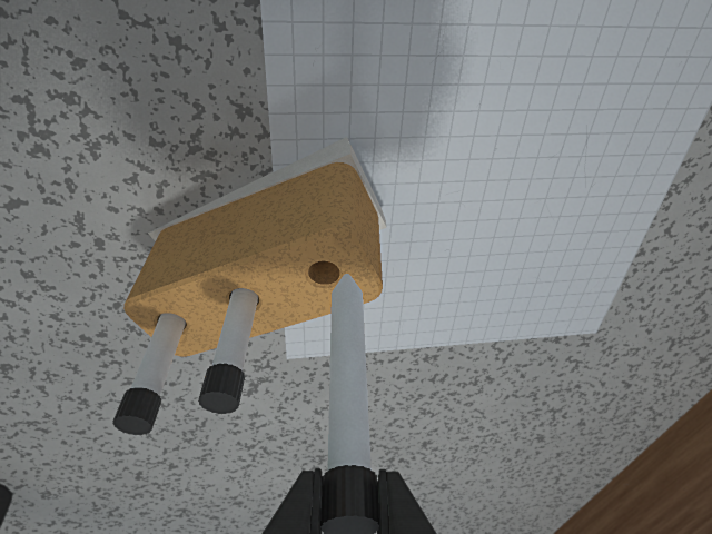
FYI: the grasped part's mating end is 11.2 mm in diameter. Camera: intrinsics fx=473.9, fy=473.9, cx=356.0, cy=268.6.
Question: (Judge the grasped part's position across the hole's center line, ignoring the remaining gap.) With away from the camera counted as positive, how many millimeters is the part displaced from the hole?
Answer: -9 mm
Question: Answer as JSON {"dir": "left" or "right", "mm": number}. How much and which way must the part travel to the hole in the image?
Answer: {"dir": "left", "mm": 9}
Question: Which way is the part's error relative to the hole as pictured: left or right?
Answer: Right
